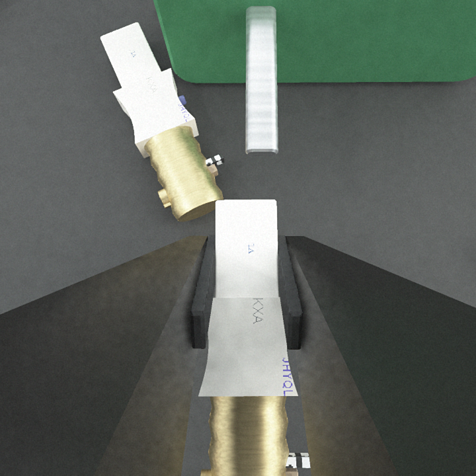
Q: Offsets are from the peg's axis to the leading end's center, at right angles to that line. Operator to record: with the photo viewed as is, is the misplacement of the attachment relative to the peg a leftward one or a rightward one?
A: Leftward
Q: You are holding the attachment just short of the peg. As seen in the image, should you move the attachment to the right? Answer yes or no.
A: Yes
